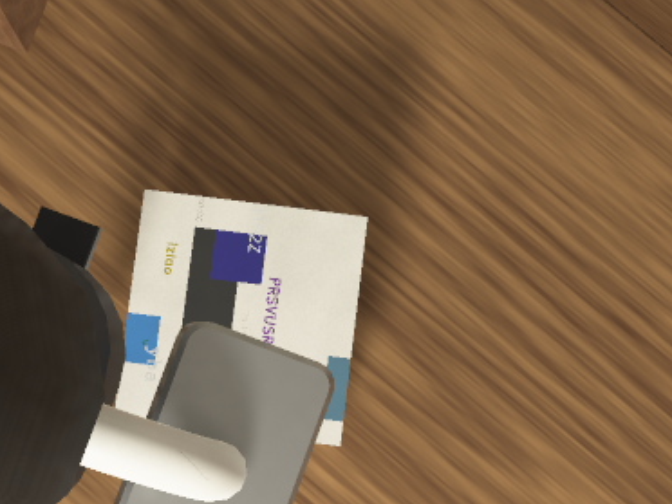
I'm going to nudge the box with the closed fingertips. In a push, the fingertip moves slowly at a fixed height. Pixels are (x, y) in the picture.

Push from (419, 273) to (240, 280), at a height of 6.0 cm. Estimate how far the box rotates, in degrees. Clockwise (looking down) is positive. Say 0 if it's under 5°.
-18
